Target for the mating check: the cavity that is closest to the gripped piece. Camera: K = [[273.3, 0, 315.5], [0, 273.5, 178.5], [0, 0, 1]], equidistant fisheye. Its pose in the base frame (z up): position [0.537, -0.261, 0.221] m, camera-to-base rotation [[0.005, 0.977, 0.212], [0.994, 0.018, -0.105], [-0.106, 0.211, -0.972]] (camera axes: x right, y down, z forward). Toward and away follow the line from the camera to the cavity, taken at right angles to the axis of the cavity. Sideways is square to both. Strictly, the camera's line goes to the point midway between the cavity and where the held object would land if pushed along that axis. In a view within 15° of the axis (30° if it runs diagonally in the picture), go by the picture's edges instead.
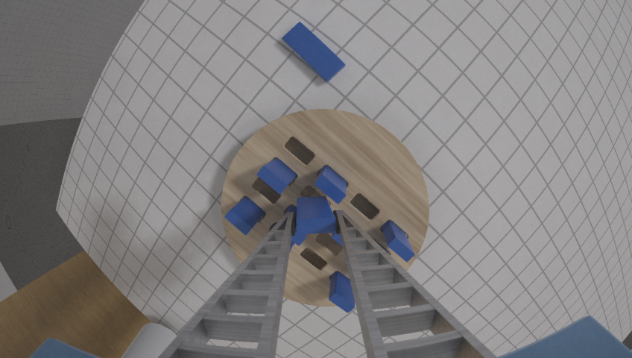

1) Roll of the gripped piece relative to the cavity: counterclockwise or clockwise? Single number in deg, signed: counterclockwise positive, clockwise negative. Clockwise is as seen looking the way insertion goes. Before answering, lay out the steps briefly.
Across its tip, its midline runs from (297, 203) to (326, 201)
Matched to the cavity, that would run from (300, 193) to (322, 211)
So it's rolled about 42° counterclockwise
=> 42
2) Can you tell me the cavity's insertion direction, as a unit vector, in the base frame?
[0.00, 0.00, -1.00]
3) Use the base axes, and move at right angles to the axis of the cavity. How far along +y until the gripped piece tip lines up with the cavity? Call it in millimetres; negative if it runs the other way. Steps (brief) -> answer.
Move right ≈ 1.4 mm, along [0.36, 0.93, 0.00]
Move to the far side ≈ 1.9 mm, along [0.93, -0.36, 0.00]
y: 1.4 × 0.93 + 1.9 × -0.36 = 0.6 mm
=> 0.6
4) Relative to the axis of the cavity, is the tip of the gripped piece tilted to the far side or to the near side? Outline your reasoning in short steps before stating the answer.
Tip at (311, 202)
50 mm back along its center line: (316, 225)
If it were straight, that would be at (300, 230)
The difference has a component of 10.1 px to the near side
At about 1.74 px/mm, that's 10.1 / 1.74 = 5.8 mm
Its back end leans asin(5.8 / 50) = 7° that way, so its tip points to the far side
=> far side
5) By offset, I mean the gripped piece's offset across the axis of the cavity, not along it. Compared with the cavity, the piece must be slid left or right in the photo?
Right
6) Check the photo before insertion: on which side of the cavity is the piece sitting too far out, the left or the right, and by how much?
The left, 1.4 mm
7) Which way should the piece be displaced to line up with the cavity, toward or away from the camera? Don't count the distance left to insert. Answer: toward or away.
away
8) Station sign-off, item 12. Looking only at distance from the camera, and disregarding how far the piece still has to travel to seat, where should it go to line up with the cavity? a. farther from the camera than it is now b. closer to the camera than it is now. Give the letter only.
a
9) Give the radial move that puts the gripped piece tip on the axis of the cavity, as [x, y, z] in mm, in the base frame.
[2.3, 0.7, 0.0]
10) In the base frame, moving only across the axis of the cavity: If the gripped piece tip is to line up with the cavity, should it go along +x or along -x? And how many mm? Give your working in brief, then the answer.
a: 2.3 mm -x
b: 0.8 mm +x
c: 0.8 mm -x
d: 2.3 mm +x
Move right ≈ 1.4 mm, along [0.36, 0.93, 0.00]
Move to the far side ≈ 1.9 mm, along [0.93, -0.36, 0.00]
x: 1.4 × 0.36 + 1.9 × 0.93 = 2.3 mm
=> d
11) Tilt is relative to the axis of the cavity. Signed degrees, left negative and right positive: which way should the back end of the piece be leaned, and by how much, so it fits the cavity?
-8°
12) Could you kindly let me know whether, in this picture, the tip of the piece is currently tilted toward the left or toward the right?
The tip is tilted toward the left.
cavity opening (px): (315, 199)
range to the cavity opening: 20.7 cm
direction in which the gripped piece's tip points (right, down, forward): [-0.06, -0.15, 0.99]
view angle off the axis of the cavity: 18°
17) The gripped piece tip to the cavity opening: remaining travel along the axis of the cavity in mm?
Unclear at this size: about 0 to 21 mm. A closer look would help.
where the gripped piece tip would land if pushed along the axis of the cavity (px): (314, 196)
